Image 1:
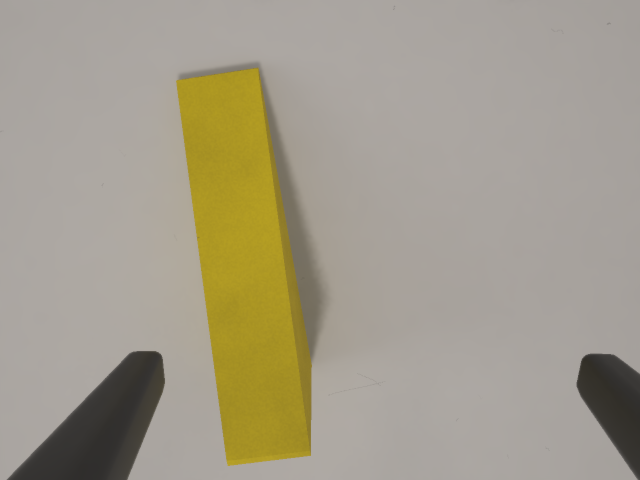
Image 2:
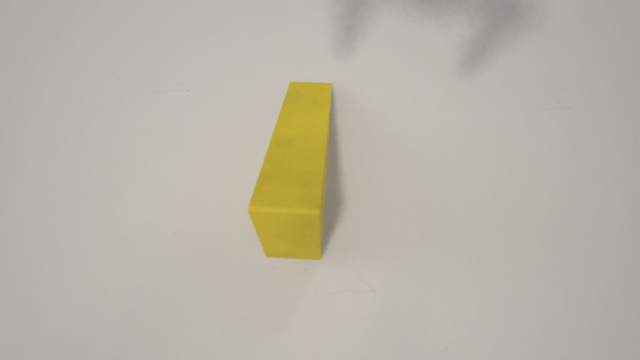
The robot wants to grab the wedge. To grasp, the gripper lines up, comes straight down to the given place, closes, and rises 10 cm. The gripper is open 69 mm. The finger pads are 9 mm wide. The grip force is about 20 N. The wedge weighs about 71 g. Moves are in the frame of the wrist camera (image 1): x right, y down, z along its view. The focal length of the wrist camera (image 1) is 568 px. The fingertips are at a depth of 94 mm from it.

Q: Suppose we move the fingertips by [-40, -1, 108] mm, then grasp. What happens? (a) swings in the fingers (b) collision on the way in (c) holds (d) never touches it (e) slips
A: c
